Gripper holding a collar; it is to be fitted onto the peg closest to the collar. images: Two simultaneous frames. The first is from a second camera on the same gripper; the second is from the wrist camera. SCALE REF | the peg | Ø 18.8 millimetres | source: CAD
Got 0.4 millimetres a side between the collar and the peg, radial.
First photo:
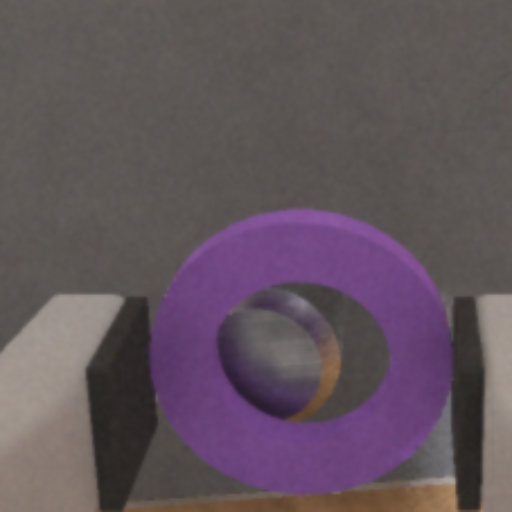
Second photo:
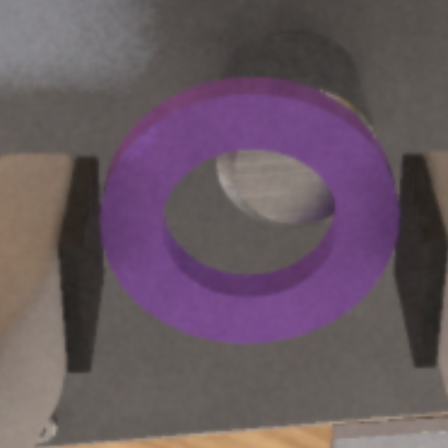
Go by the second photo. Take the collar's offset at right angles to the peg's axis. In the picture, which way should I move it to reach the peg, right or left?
right
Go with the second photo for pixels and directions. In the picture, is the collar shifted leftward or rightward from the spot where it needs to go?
It's shifted leftward.
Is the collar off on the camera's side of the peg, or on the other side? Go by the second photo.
the other side
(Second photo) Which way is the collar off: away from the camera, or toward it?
away
